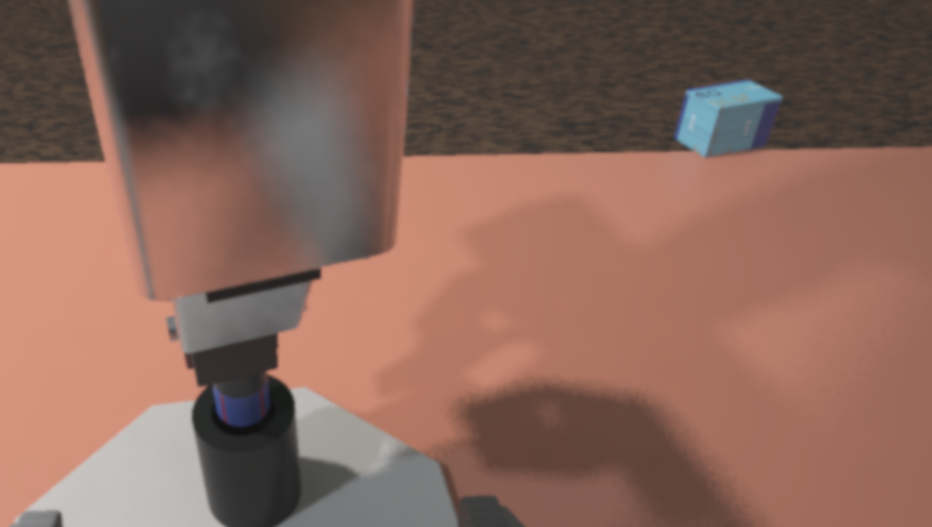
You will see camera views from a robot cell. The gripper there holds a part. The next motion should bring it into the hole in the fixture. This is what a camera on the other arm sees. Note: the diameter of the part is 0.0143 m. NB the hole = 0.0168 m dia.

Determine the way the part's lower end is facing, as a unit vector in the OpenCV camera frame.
[0.02, 0.78, 0.62]
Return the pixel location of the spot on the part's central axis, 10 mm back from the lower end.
[240, 381]
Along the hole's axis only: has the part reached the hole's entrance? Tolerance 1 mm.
yes
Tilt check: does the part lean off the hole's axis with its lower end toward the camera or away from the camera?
away
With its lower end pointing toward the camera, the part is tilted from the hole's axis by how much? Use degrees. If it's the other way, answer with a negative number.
-5
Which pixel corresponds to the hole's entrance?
[243, 409]
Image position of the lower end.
[243, 404]
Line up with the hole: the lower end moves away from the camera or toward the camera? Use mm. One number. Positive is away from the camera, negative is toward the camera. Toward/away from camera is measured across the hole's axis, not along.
-1.1
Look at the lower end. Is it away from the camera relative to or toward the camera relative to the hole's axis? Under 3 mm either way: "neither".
neither
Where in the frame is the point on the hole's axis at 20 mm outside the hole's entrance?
[236, 355]
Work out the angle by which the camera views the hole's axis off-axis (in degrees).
42°
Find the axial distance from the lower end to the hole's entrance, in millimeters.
0.7 mm
